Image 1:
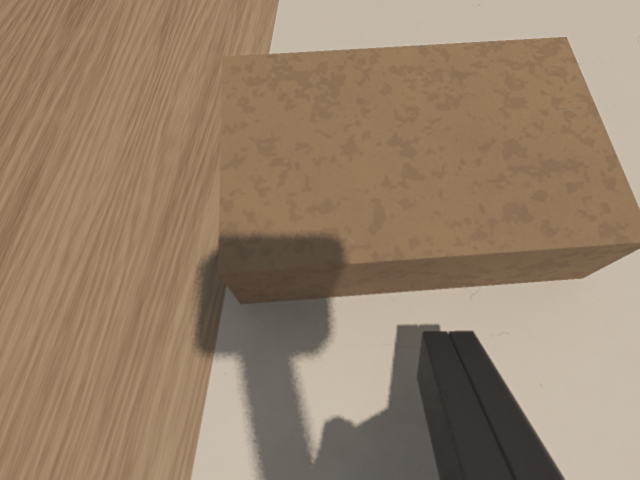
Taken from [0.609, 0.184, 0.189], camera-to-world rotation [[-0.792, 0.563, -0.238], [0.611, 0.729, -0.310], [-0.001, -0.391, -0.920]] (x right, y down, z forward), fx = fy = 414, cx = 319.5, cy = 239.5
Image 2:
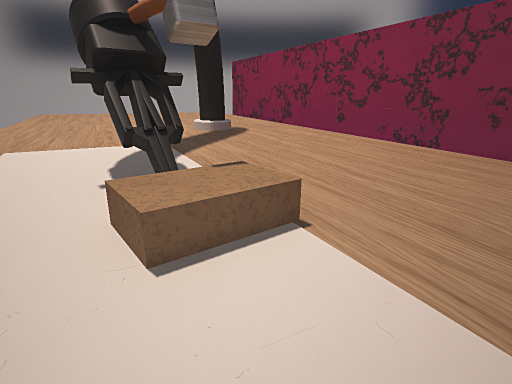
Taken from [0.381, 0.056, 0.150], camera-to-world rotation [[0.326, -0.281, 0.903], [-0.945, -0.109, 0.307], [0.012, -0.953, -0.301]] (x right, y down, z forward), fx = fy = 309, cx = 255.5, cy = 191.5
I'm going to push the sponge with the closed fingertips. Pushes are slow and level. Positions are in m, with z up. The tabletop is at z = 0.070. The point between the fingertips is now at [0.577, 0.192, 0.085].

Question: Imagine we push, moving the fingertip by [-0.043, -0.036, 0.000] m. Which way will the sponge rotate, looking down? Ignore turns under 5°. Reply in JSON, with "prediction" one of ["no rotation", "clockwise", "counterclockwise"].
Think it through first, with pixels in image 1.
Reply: The push goes from [444, 355] to [463, 165].
In image 1, it goes mostly up.
The center of mass is at [405, 169].
The push's line passes right of the center of mass.
Pushing up, right of the center of mass, turns it counterclockwise.
Answer: {"prediction": "counterclockwise"}

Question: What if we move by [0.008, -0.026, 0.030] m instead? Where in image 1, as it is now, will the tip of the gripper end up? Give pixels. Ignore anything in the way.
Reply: [364, 251]

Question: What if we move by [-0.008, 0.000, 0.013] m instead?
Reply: [488, 323]
